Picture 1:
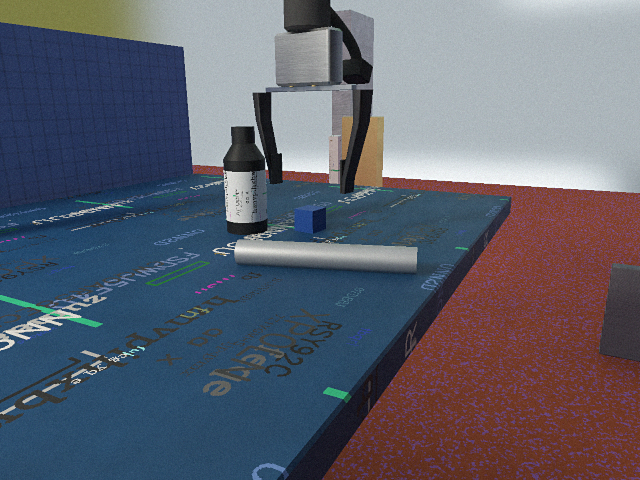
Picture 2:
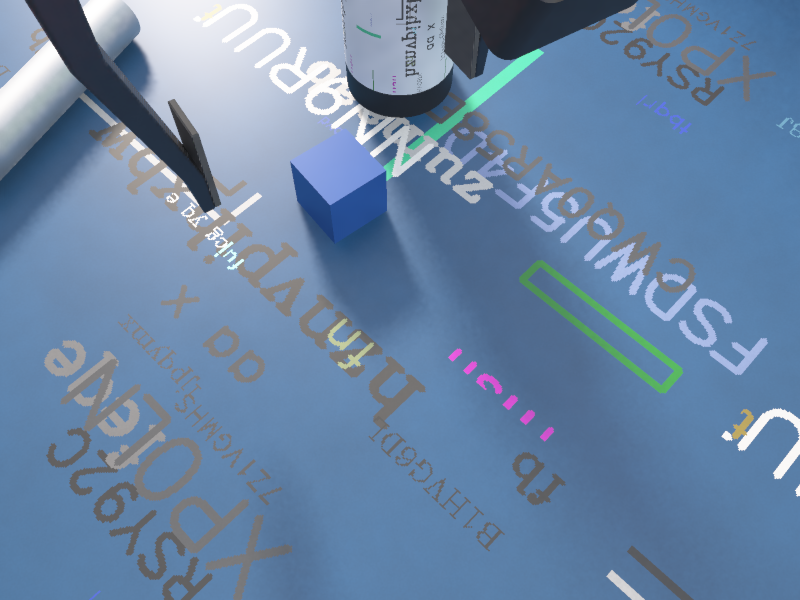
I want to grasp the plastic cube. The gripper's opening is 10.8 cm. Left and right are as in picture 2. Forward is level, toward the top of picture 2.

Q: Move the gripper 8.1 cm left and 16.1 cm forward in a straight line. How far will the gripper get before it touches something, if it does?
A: About 1.6 cm
